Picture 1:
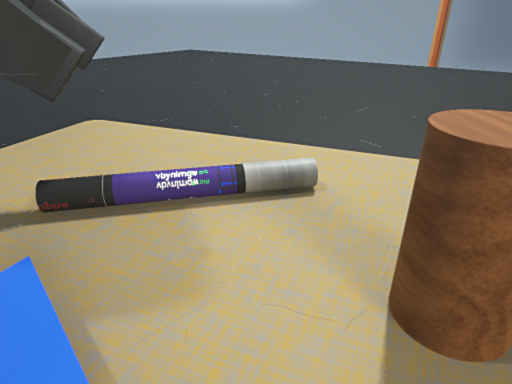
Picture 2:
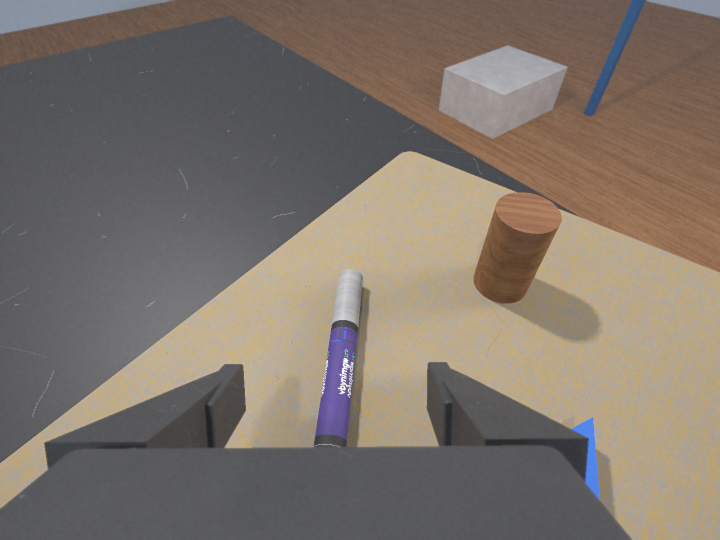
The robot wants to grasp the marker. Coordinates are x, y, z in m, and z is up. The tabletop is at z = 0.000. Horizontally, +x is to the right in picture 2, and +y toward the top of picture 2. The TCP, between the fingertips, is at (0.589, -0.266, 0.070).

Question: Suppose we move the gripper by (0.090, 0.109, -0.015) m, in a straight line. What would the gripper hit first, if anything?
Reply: The cylinder

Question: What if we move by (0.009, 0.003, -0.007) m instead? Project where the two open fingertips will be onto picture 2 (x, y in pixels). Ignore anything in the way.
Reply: (273, 387) and (446, 386)

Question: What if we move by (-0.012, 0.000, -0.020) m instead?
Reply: (227, 409) and (391, 407)
